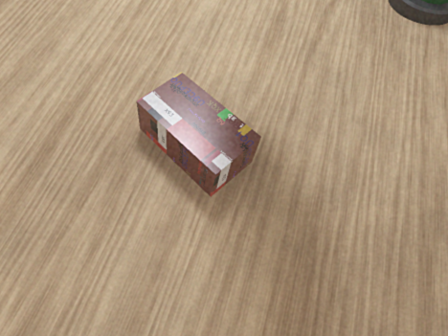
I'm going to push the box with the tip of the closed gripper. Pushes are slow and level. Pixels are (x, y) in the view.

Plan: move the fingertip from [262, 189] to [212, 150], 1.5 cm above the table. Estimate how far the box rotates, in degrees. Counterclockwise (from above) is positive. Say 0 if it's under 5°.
0

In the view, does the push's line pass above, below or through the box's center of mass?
Through it

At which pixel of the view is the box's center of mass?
[195, 132]

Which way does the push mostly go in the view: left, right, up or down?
left
